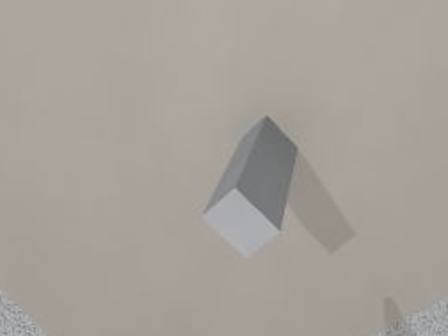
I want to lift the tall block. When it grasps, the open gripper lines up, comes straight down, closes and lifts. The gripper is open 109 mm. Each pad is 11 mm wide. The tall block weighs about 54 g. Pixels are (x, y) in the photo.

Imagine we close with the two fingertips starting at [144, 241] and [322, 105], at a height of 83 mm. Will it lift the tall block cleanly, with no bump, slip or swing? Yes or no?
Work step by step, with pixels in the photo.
Way in: clear.
The fingers overlap it by 27 mm from their tips.
Width at the pads: 19 mm
Once gripped, the pads press on it head-on.
Weight: about 54 g
Center of mass: [258, 176], 13 mm horizontally from the middle of where it's gripped
The pads can hold that.
Answer: Yes
